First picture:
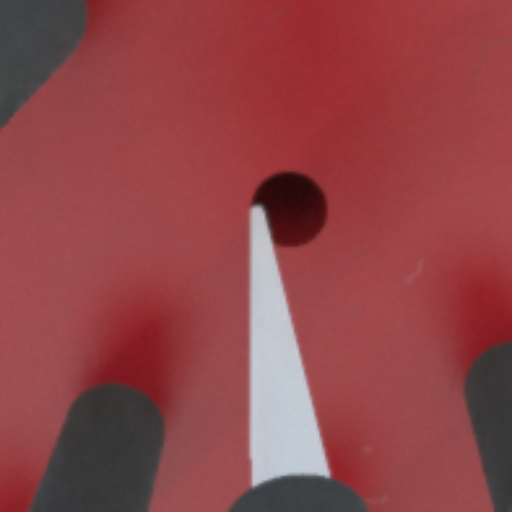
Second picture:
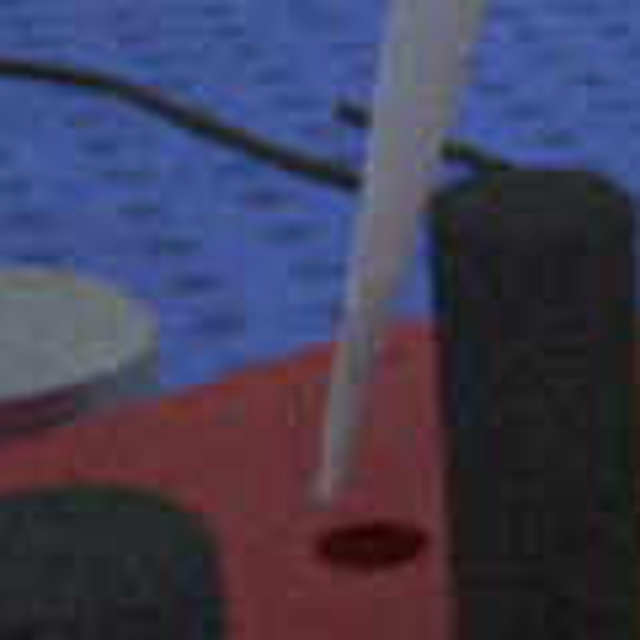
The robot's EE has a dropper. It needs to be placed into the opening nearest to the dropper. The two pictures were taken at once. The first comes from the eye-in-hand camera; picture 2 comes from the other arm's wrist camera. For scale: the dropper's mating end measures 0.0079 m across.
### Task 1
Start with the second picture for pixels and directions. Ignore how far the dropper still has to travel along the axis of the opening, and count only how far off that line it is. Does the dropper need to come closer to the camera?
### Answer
No.
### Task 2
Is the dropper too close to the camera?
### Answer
Yes.
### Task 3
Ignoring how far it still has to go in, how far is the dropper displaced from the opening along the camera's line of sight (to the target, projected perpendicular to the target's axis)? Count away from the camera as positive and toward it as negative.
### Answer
-2.3 mm
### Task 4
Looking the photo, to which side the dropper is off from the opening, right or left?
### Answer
Left
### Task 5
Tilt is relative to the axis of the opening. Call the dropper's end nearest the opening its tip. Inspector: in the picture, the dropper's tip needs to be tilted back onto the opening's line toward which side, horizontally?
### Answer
Right
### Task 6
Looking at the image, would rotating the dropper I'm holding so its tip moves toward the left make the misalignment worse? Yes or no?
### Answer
Yes
